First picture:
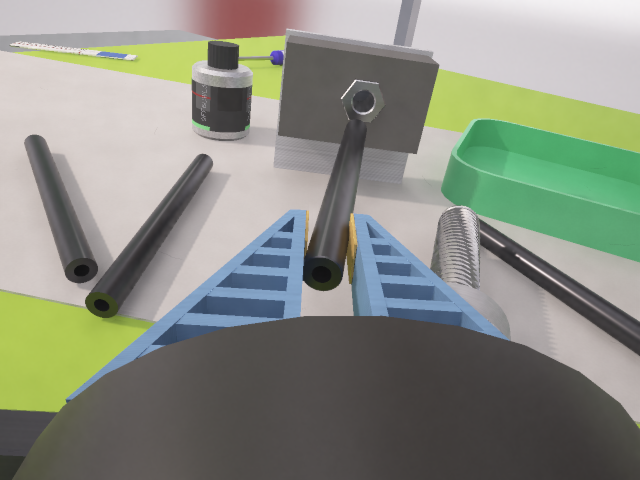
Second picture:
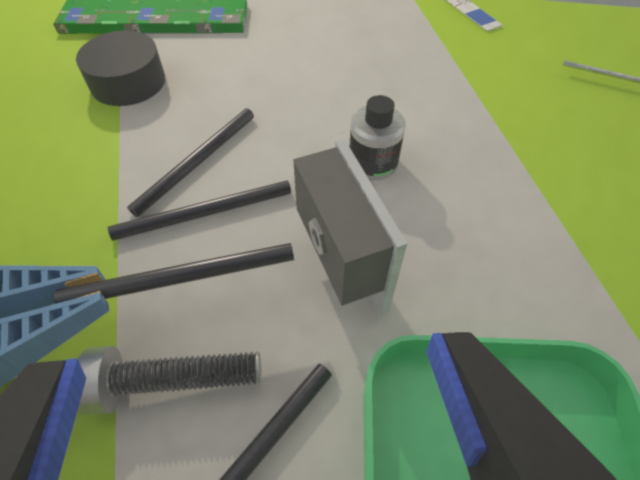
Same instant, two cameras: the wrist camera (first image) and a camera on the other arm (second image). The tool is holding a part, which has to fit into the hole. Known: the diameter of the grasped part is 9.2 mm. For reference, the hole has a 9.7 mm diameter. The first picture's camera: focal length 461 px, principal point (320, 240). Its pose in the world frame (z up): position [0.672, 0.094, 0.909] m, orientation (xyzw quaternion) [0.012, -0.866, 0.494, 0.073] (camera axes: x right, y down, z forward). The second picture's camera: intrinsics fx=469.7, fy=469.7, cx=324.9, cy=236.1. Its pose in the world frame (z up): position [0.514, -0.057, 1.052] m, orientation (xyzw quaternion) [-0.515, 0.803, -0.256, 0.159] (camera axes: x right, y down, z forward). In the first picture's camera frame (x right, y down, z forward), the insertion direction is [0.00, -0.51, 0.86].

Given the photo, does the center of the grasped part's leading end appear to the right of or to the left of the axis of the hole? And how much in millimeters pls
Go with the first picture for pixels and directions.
6.2 mm left
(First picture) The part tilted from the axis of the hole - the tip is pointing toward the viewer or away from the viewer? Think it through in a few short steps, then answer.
Tip at (356, 129)
50 mm back along its center line: (346, 171)
If it were straight, that would be at (366, 174)
The difference has a component of 8.1 px toward the viewer
At about 2.78 px/mm, that's 8.1 / 2.78 = 2.9 mm
Its back end leans asin(2.9 / 50) = 3° that way, so its tip points away from the viewer
Answer: away
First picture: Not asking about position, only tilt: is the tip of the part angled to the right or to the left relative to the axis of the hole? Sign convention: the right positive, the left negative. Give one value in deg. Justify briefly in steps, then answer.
Tip at (356, 129)
50 mm back along its center line: (346, 171)
If it were straight, that would be at (366, 174)
The difference has a component of 18.4 px to the left
At about 3.01 px/mm, that's 18.4 / 3.01 = 6.1 mm
Its back end leans asin(6.1 / 50) = 7° that way, so its tip points to the right
Answer: 7
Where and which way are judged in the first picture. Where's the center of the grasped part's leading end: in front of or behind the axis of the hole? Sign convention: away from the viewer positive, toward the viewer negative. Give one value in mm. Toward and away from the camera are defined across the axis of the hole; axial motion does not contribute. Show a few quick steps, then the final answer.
The first picture: tip at (356, 129), hole at (363, 102)
The second picture: tip at (292, 251), hole at (315, 237)
Let g be the gap along the axis, d the offset away from the first picture's camera, and s the offset to the right in the first picture
s ≈ -6.2 mm
In the first picture it looks 9.7 mm out along the axis: 0.25 g + 0.97 d + 0.06 s = 9.7
In the second picture it looks 13.2 mm out along the axis: 0.98 g + 0.1 d - 0.17 s = 13.2
Solving: g = 11.6 mm, d = 7.4 mm
Answer: 7.4
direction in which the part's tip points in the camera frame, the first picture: [0.13, -0.49, 0.86]
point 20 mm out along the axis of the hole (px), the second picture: (276, 250)
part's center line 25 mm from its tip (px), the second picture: (243, 261)
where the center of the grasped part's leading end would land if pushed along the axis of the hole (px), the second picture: (313, 244)
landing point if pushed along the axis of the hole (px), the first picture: (354, 122)
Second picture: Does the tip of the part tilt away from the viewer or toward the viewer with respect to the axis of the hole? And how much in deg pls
4° toward
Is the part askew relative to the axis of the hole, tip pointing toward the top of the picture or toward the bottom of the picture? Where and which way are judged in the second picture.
down
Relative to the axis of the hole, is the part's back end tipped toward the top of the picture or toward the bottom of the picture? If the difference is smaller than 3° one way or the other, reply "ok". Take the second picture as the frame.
up
